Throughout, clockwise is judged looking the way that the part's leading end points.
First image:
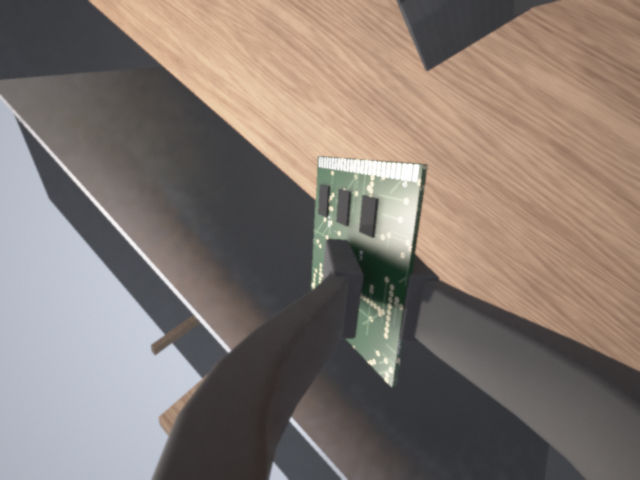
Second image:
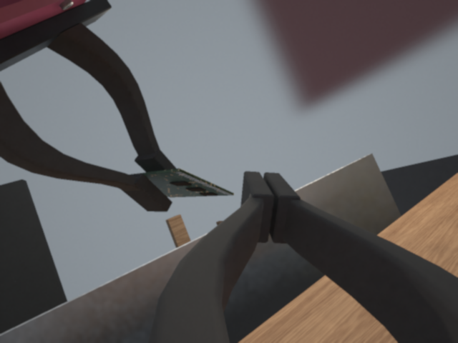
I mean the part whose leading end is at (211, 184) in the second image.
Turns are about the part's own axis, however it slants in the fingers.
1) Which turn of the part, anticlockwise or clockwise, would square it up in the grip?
anticlockwise
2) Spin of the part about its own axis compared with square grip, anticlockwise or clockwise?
clockwise
